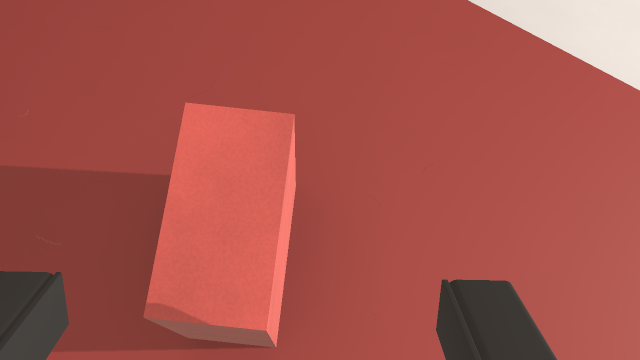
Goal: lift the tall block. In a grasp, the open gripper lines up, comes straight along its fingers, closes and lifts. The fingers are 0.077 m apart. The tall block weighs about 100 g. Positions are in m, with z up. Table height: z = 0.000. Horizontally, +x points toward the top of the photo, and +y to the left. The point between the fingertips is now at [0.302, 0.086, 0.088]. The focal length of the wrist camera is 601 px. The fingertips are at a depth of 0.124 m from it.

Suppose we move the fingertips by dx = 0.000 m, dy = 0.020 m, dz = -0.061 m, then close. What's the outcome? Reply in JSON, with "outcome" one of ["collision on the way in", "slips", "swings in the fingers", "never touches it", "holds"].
{"outcome": "holds"}
